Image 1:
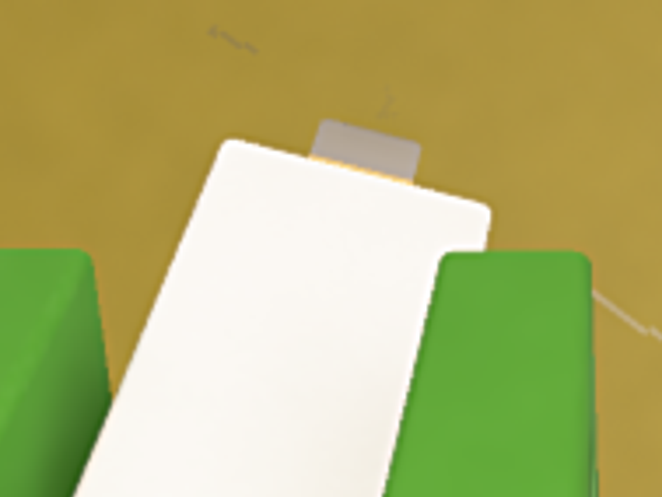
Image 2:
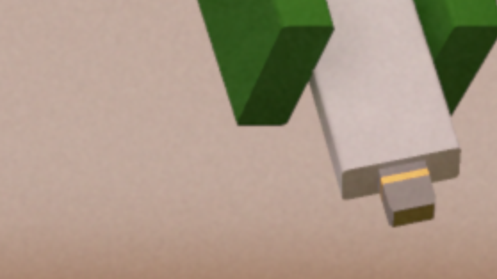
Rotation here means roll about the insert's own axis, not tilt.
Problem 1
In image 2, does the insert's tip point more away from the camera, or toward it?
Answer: Toward
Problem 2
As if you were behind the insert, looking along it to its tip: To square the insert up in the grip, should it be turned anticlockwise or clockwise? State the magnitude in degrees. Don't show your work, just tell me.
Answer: Anticlockwise, 17°
